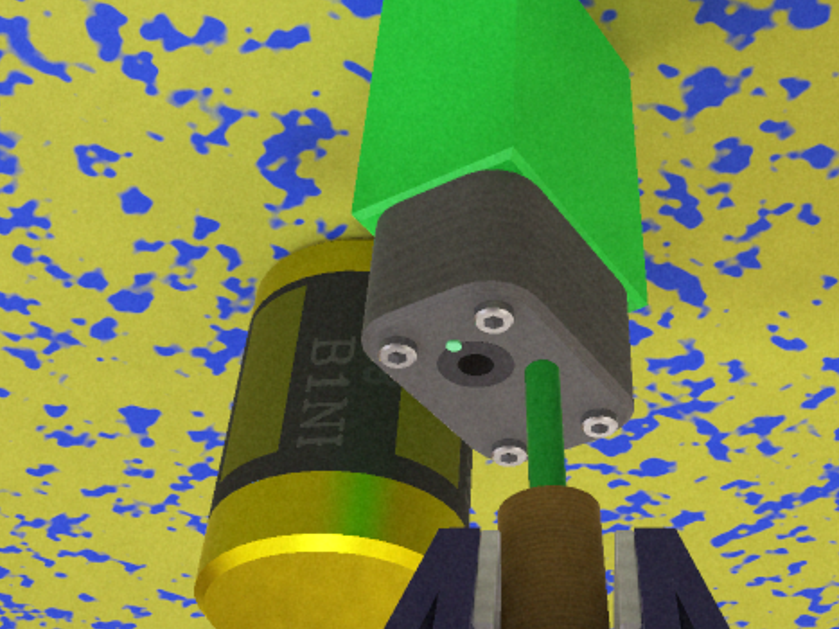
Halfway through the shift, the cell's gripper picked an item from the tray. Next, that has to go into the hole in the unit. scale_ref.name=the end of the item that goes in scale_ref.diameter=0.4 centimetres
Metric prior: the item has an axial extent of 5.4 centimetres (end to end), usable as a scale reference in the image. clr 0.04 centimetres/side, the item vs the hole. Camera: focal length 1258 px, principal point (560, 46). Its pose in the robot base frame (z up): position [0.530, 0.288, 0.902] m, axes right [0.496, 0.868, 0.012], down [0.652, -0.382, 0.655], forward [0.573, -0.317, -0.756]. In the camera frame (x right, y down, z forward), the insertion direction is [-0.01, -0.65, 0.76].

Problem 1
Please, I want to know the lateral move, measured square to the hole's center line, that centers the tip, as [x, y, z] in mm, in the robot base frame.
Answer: [9.8, -15.7, 0.0]

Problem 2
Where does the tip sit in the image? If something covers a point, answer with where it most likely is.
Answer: (541, 366)

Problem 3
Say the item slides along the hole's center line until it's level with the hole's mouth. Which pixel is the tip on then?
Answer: (541, 284)

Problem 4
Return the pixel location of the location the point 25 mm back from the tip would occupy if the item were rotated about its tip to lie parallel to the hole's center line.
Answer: (542, 577)

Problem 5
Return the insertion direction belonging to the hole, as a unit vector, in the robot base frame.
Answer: [0.00, 0.00, -1.00]

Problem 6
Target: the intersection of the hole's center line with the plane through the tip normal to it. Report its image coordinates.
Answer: (472, 445)

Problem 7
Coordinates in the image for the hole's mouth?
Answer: (475, 364)

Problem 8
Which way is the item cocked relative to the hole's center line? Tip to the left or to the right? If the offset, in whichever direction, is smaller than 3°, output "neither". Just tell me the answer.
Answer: neither

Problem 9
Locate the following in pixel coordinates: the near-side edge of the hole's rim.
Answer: (475, 353)

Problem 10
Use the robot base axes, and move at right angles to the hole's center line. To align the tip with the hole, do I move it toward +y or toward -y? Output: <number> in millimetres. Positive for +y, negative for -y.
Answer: -16

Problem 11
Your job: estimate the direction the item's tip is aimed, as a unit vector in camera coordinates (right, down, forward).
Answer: [-0.05, -0.65, 0.75]

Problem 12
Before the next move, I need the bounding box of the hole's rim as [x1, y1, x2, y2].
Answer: [457, 353, 493, 375]

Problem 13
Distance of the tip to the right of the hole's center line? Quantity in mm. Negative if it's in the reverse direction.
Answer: 8

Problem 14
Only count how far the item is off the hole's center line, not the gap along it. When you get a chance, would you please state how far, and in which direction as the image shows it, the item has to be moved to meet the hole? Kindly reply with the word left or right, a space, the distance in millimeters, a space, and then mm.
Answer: left 8 mm

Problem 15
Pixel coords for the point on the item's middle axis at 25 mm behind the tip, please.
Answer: (552, 577)

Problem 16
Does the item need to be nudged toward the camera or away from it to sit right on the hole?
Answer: Away from it

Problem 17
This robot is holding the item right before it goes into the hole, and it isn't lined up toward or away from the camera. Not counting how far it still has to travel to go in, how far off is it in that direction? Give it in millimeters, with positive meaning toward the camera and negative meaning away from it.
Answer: +17 mm

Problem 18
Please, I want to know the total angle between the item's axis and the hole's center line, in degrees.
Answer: 2.3°
